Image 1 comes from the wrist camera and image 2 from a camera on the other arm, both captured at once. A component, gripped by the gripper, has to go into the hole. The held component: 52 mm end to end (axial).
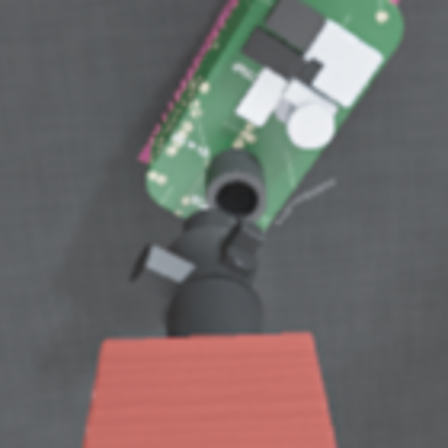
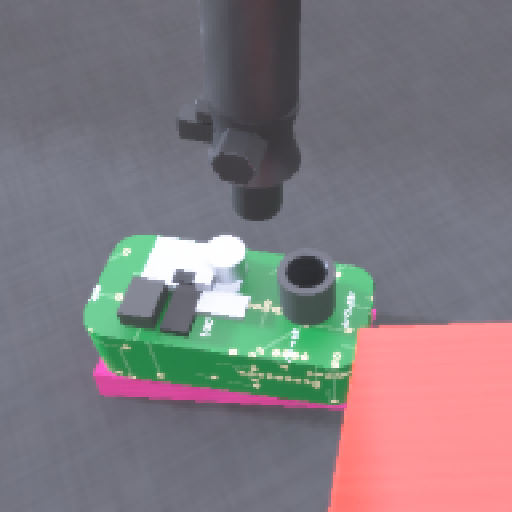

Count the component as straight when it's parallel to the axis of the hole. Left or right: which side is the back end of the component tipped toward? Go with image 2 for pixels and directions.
Right

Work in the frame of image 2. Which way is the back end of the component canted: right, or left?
It's canted right.

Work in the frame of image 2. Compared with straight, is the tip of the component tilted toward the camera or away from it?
The tip is tilted 2° toward the camera.

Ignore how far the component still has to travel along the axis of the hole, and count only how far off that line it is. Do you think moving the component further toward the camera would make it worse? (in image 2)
Yes

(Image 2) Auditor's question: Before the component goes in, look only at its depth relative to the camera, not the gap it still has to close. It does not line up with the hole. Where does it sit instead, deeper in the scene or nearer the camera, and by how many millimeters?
Nearer the camera, 7.0 mm

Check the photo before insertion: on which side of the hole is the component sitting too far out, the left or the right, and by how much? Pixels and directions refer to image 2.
The left, 6.7 mm

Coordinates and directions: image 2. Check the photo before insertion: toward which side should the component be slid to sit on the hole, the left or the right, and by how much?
The right, 6.7 mm
